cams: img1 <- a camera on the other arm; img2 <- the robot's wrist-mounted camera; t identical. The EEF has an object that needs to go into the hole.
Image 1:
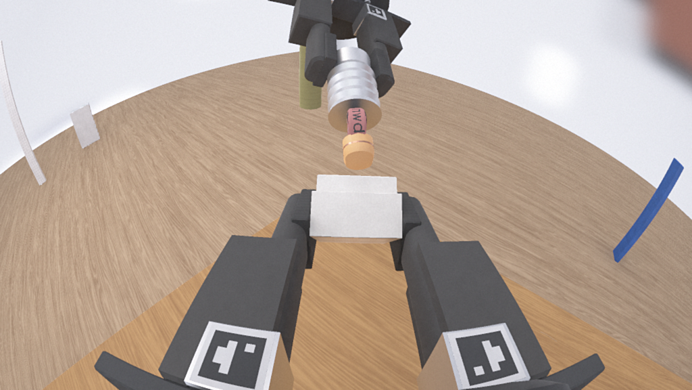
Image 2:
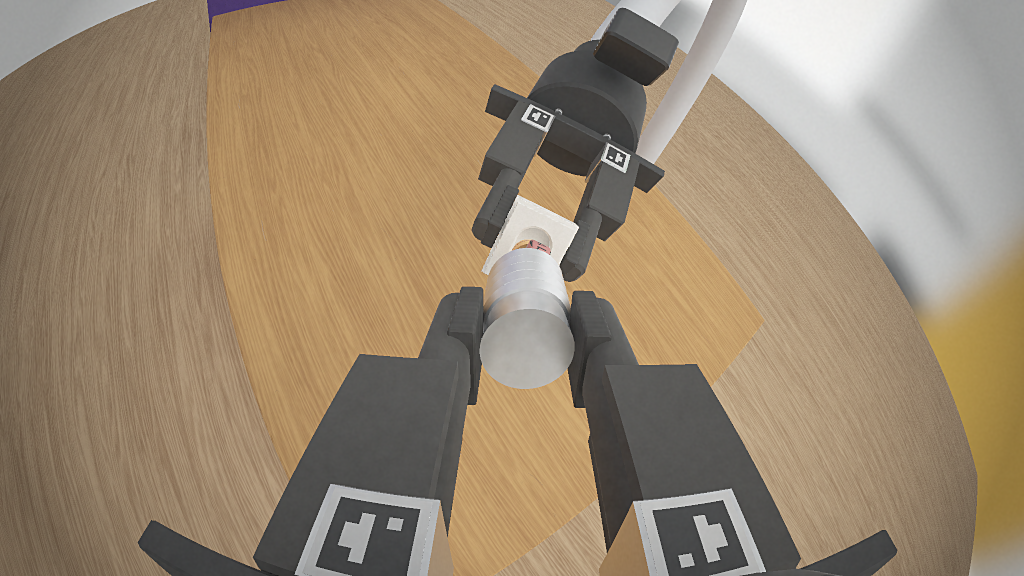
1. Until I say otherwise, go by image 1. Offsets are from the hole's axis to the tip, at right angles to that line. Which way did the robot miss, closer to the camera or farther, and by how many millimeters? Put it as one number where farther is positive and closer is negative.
+2.0 mm
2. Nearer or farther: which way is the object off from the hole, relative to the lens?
Farther
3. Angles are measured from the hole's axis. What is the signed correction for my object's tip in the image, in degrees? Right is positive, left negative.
-5°
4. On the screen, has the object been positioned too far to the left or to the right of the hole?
It has been positioned too far to the right.
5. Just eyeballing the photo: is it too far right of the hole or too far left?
It's too far right.
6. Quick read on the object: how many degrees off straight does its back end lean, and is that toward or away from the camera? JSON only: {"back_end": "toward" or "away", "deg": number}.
{"back_end": "away", "deg": 6}
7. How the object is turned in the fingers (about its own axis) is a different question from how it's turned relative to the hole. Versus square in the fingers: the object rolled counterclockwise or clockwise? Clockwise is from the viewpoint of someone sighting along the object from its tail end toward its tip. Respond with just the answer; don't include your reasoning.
Clockwise
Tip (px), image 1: (359, 161)
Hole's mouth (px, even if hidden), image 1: (354, 188)
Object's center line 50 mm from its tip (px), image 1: (351, 85)
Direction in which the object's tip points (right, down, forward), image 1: [0.06, 0.94, -0.34]
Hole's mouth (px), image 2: (529, 252)
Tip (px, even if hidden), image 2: (523, 260)
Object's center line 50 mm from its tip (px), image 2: (525, 316)
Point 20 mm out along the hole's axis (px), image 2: (529, 261)
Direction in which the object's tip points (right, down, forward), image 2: [0.02, -0.42, 0.91]
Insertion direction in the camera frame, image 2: [0.04, -0.29, 0.96]
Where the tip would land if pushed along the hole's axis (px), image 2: (524, 254)
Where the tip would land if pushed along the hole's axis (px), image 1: (358, 189)
